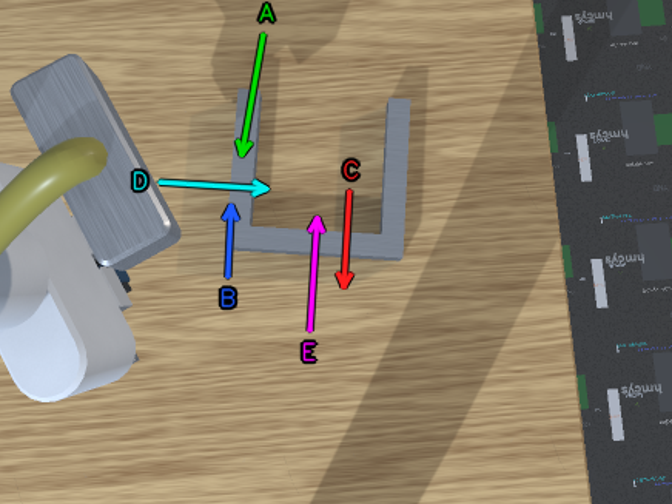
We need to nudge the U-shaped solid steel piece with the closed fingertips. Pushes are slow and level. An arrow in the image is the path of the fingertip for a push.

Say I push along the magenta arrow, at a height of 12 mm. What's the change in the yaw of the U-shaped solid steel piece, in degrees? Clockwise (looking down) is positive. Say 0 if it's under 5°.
0
